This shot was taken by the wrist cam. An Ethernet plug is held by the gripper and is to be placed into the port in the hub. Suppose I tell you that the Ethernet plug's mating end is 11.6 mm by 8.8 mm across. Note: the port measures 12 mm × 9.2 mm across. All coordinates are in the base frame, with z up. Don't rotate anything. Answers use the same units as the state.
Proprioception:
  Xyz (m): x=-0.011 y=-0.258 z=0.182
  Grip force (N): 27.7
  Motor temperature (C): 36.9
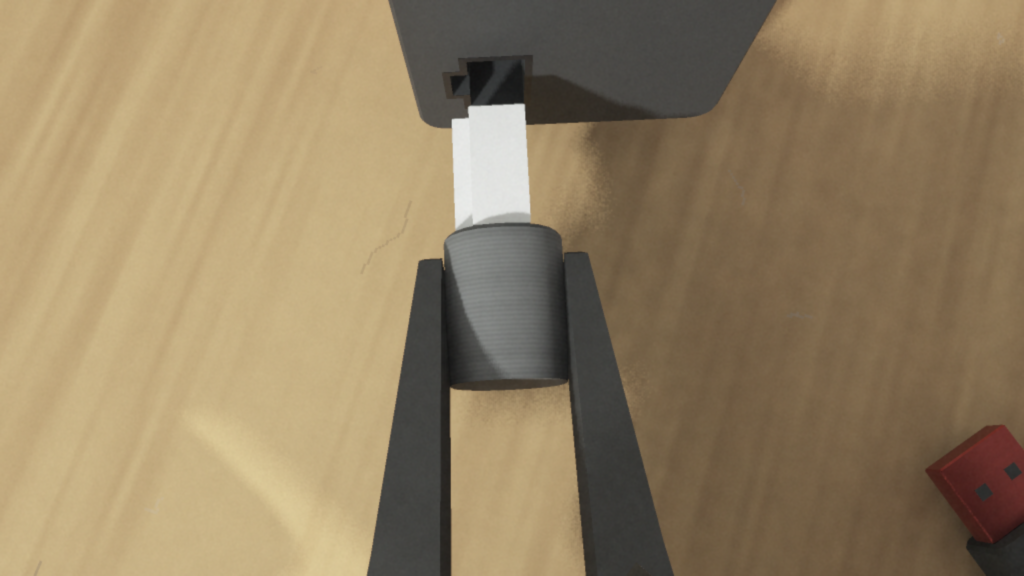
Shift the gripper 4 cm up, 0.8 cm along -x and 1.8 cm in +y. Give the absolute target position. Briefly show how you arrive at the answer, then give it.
Now at x=-0.011 y=-0.258 z=0.182
Move by x=-0.008 y=0.018 z=0.040
x: -0.011 - 0.008 = -0.019
y: -0.258 + 0.018 = -0.240
z: 0.182 + 0.040 = 0.222
=> x=-0.019 y=-0.240 z=0.222
